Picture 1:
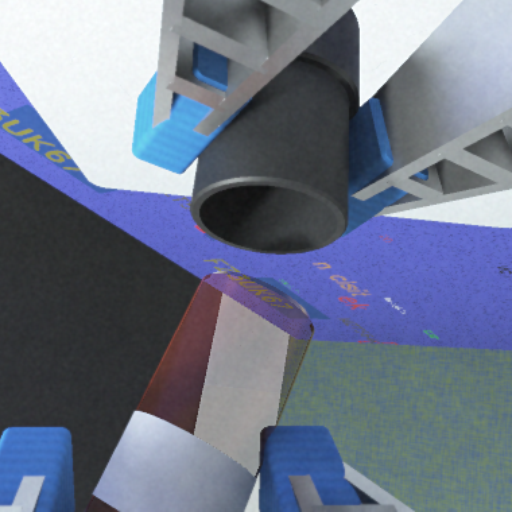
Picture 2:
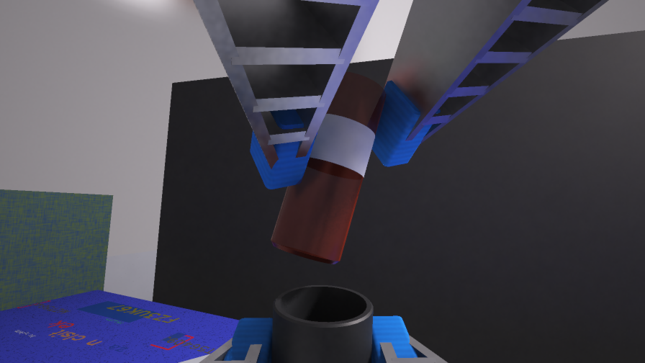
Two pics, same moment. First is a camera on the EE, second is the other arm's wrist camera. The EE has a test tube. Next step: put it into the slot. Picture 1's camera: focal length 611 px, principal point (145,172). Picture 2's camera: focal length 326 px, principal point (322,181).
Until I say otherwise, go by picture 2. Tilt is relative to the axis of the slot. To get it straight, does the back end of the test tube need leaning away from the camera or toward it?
Toward the camera

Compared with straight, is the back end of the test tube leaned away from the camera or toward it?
Away from the camera

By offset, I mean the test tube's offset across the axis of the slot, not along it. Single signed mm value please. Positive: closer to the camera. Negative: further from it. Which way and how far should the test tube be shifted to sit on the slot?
8

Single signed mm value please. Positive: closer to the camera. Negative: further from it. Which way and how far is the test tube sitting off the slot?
-8

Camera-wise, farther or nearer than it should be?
Farther

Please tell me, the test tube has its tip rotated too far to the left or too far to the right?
Too far to the left.

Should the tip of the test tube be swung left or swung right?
It should be swung right.

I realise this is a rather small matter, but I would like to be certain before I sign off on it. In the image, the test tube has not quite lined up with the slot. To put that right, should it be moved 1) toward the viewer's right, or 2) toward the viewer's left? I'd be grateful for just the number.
1
